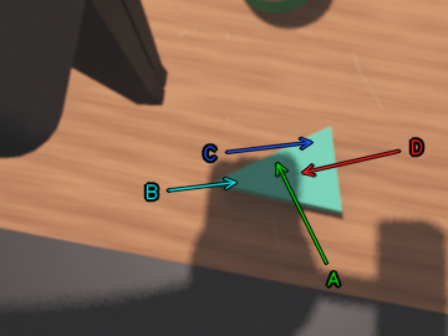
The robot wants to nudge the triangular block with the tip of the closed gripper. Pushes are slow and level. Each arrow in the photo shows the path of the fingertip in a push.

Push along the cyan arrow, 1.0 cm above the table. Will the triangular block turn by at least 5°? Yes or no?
No
